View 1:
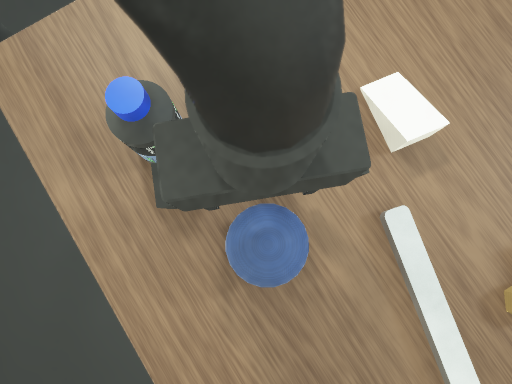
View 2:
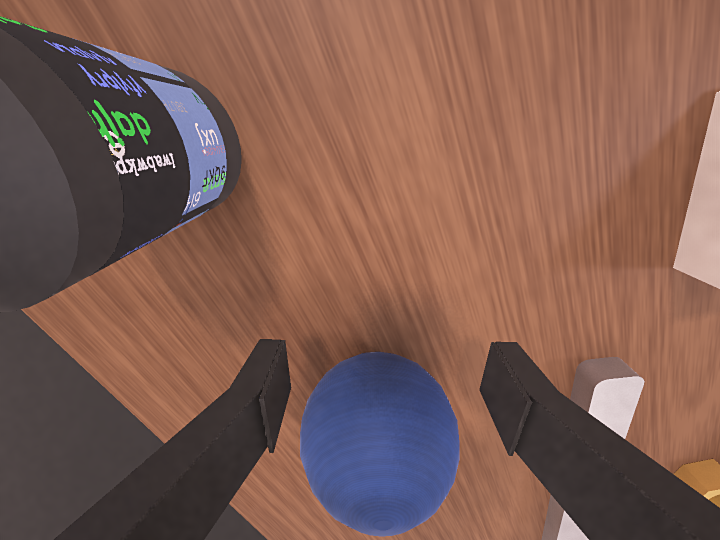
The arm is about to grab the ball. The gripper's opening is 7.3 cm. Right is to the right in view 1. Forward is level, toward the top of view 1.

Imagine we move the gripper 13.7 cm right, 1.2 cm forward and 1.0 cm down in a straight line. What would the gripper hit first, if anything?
The ball
